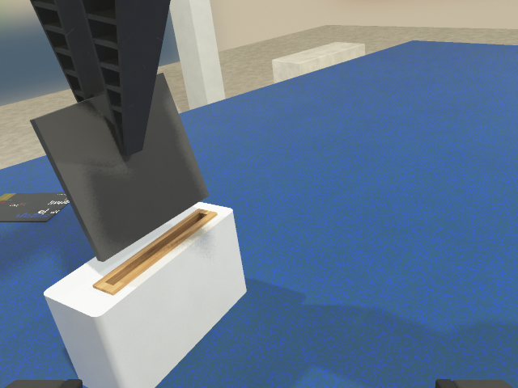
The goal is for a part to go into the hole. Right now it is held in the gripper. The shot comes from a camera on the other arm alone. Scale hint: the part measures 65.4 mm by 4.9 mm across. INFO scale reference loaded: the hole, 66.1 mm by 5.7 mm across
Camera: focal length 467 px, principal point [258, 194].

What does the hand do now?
Swing the part's tail end 8° right and 10° closer to the camera, pivoting on its lower end. Turn it 7° counterclockwise, as seen from its tail end. Move the part 1.1 mm left and 0.8 mm closer to the camera. Then push it straight in.
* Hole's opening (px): [161, 245]
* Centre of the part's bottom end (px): [158, 225]
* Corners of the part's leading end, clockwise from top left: [97, 261], [203, 195], [209, 195], [103, 262]
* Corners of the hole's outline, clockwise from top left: [104, 282], [199, 212], [207, 214], [113, 285]
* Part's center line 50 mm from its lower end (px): [116, 127]

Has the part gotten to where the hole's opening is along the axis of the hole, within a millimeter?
No
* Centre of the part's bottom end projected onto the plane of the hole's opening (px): [163, 243]
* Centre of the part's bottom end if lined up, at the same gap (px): [156, 226]
